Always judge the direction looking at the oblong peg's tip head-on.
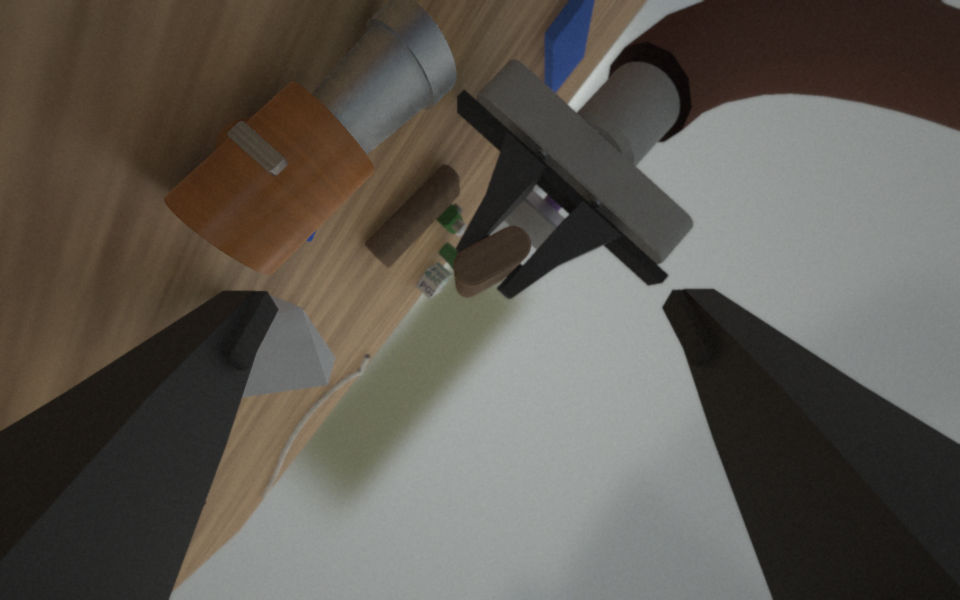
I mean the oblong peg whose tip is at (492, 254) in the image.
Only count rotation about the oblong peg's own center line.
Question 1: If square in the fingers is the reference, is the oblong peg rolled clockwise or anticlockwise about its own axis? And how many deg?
Clockwise, 18 degrees
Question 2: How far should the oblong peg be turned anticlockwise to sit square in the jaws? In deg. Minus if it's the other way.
18
